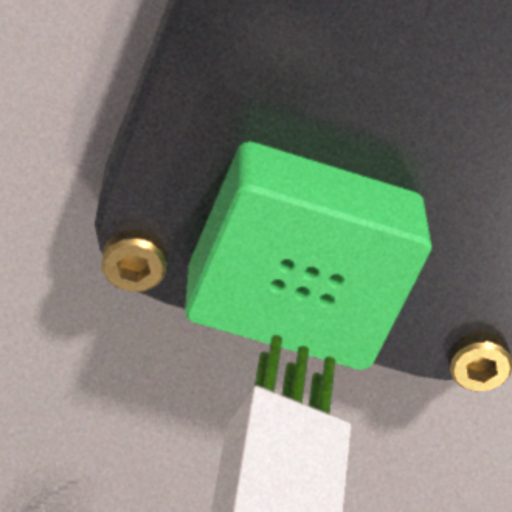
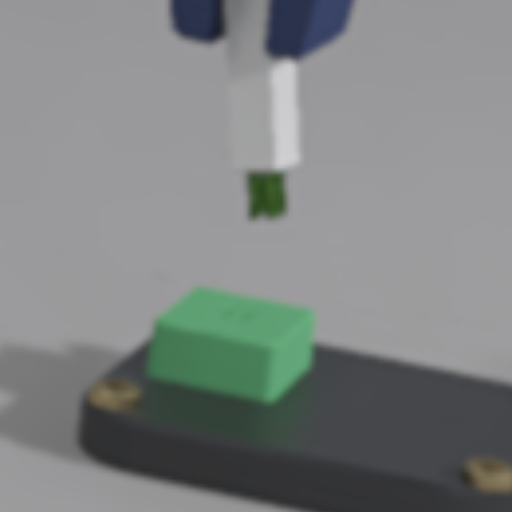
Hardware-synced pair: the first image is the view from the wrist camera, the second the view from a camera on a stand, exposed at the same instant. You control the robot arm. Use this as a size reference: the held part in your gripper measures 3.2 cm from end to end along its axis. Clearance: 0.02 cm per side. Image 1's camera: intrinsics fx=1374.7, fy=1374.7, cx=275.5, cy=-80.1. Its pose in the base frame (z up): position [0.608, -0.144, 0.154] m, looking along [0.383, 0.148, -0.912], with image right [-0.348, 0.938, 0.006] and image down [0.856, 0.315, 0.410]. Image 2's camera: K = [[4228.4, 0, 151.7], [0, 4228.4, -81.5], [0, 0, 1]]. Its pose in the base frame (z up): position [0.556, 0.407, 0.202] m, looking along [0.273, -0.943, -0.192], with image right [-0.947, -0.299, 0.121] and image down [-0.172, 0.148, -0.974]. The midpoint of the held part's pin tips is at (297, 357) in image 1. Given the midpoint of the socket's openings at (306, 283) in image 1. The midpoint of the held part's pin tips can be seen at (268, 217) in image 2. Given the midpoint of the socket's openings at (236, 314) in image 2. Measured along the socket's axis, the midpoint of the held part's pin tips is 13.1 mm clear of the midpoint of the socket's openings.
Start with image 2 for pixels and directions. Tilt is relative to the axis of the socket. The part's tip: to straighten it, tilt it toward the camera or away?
Away, by 6.6°.
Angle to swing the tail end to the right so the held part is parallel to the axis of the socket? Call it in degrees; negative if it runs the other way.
10.0
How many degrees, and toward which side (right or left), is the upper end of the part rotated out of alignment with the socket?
10.0° to the left
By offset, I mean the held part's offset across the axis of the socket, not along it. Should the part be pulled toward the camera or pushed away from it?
pulled
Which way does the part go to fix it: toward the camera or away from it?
Toward the camera, 1 mm.
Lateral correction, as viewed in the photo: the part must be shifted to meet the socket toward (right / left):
Left
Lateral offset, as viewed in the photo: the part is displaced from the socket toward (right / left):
Right
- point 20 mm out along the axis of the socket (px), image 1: (313, 439)
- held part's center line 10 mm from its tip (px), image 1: (283, 457)
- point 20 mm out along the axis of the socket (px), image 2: (255, 167)
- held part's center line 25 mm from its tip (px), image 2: (259, 27)
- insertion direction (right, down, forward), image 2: [-0.12, 0.97, 0.19]
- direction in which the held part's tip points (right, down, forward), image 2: [0.05, 1.00, 0.07]
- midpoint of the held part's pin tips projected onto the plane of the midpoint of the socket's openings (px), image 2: (255, 313)
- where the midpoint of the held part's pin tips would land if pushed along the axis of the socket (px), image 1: (294, 261)
